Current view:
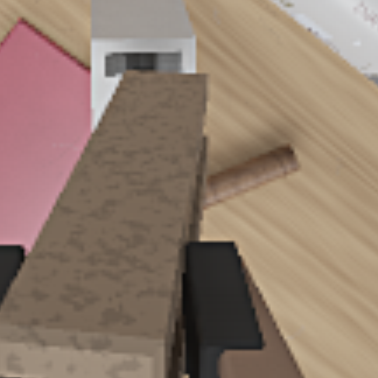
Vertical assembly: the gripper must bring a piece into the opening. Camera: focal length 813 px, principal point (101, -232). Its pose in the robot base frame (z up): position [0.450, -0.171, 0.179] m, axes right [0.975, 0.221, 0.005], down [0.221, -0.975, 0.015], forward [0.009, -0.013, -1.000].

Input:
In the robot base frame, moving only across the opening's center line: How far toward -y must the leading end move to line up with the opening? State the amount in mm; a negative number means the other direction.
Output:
0.7

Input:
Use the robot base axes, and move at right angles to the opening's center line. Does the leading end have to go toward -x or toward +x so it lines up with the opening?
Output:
-x

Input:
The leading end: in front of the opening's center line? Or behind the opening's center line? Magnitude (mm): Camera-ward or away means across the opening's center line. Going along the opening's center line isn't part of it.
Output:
behind, 1.1 mm

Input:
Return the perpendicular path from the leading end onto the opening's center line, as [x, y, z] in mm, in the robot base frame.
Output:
[-4.6, -0.7, 0.0]

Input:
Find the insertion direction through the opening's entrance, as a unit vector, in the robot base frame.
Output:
[0.00, 0.00, -1.00]

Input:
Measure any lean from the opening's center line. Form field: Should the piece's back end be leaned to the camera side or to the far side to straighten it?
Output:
The back end should be leaned 7.9° to the far side.

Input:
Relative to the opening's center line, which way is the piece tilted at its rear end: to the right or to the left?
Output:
left

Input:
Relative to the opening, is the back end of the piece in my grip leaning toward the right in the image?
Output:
No

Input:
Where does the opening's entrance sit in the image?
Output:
(144, 91)

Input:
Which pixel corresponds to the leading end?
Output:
(167, 113)

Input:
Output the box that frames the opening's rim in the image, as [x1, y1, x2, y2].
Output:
[104, 51, 183, 131]

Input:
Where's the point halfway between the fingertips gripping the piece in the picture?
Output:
(105, 301)

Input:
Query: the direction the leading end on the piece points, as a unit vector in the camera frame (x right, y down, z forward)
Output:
[0.17, 0.09, 0.98]

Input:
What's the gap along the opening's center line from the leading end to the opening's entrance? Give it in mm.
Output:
11.2 mm

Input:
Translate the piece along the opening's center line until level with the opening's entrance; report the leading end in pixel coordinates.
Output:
(163, 92)

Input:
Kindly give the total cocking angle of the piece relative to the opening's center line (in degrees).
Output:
12.0 degrees
